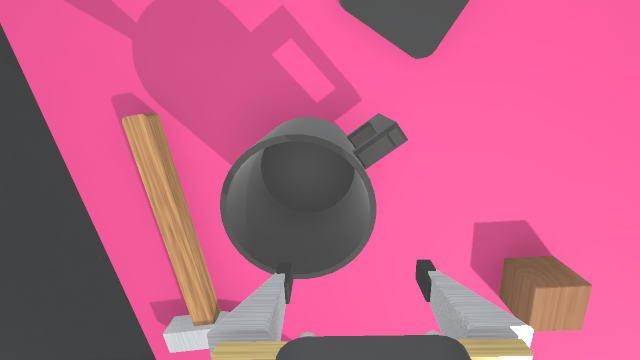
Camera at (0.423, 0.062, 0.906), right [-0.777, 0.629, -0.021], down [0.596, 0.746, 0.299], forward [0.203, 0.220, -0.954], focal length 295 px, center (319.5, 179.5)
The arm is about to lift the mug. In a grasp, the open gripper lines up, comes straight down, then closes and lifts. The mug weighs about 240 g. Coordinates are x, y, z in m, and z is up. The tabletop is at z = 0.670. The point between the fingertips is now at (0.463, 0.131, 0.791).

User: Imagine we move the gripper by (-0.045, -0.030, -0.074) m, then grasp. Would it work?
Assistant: No

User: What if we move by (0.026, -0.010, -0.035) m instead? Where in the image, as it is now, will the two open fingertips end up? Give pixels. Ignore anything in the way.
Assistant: (253, 247) and (349, 245)

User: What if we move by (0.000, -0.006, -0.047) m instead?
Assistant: (295, 218) and (387, 216)

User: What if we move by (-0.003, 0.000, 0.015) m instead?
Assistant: (295, 289) and (433, 286)
